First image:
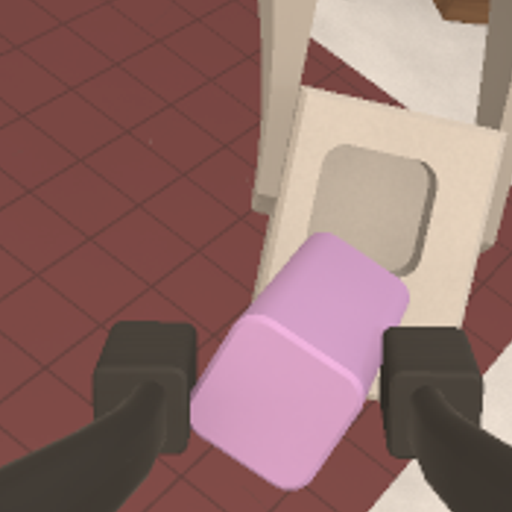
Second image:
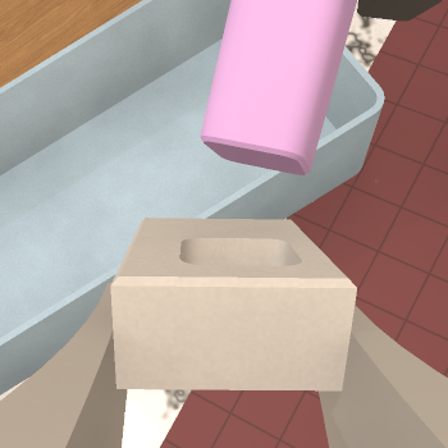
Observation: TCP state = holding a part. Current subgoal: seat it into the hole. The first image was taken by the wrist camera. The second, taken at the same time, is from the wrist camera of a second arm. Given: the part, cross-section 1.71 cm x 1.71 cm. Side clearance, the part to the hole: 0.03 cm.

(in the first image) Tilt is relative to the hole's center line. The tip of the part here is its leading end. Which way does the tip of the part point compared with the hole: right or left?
Right
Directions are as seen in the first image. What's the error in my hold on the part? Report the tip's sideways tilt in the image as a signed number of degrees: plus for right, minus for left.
14.9°
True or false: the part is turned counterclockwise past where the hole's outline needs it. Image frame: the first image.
False
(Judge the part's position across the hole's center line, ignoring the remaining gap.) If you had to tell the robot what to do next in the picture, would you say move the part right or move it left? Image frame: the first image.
I'd say move it right.
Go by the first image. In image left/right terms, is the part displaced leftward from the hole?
Yes
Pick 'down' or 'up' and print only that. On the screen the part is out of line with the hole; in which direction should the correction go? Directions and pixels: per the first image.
up
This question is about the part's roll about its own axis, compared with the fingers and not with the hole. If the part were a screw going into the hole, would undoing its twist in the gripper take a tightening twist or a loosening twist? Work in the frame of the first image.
It would take a loosening twist of 30.6 degrees.
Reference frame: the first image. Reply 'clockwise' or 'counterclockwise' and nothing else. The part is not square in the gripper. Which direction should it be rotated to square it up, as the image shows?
counterclockwise
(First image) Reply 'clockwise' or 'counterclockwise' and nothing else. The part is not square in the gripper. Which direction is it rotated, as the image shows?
clockwise
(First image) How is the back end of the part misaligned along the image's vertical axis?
Tilted down
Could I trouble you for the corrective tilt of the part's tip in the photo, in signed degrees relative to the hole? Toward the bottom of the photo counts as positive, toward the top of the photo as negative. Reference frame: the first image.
+8.0°
